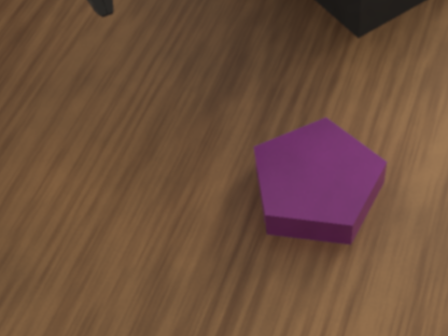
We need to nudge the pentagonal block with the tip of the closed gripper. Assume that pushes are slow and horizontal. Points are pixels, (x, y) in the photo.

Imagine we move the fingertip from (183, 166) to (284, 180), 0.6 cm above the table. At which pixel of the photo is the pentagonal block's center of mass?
(316, 181)

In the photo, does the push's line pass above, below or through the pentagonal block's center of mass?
Through it

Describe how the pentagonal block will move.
It slides along with almost no turn.
